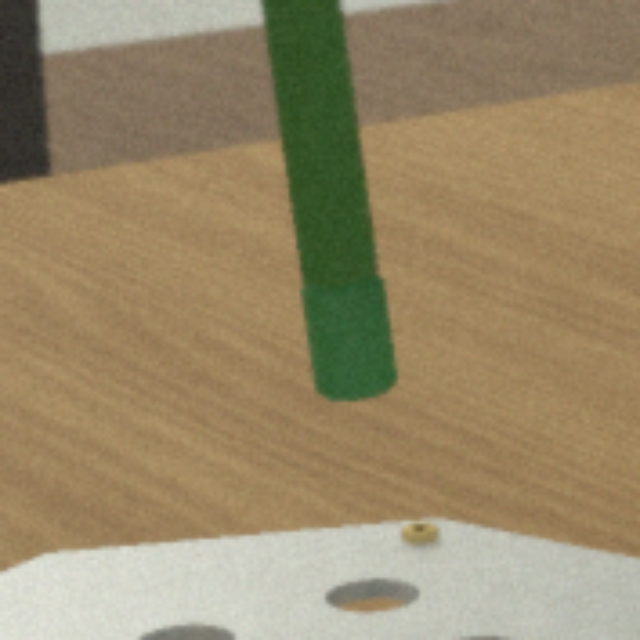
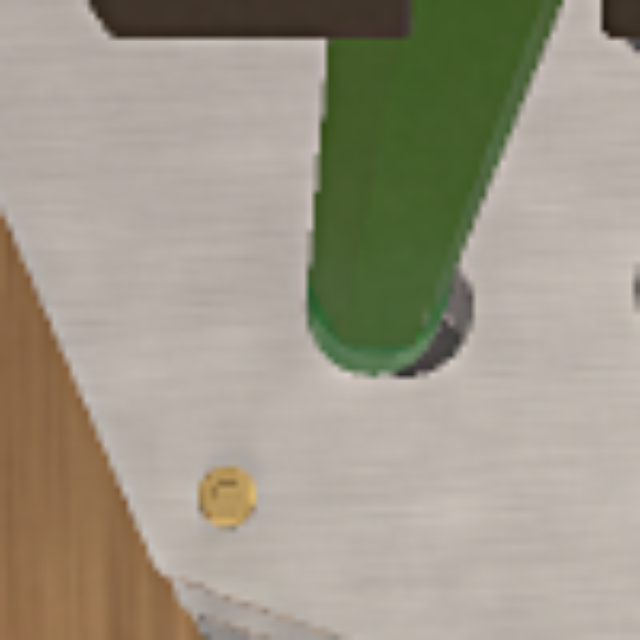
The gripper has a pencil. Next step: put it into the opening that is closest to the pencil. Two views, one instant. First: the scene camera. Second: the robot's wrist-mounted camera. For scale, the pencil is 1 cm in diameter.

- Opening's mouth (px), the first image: [372, 595]
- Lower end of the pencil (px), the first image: [357, 392]
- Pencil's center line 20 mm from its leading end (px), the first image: [334, 232]
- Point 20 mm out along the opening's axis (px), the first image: [365, 439]
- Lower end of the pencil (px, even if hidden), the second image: [372, 309]
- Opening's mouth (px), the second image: [404, 307]
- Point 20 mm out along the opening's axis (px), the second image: [399, 249]
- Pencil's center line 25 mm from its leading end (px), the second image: [385, 257]
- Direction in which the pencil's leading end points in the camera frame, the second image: [-0.08, 0.34, 0.94]
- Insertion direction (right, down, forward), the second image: [-0.01, 0.41, 0.91]
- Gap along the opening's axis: 24.2 mm
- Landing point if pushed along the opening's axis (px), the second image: [381, 373]
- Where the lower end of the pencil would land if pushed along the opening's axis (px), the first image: [366, 579]
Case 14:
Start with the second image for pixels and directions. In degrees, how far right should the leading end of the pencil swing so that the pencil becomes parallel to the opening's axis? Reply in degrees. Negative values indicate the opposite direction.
4
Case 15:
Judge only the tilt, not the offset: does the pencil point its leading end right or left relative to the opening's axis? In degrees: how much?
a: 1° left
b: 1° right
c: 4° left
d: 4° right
c
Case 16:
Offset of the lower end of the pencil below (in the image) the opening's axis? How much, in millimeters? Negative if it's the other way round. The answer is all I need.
5.4
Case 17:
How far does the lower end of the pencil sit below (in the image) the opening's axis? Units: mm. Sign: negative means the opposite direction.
5.4
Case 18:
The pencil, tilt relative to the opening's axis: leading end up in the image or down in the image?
Up
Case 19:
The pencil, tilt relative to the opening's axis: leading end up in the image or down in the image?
Up
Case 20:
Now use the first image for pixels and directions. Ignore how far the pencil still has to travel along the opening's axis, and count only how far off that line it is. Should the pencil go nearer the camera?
Yes
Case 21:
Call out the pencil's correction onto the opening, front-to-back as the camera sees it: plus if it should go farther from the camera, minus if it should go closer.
-5.7 mm
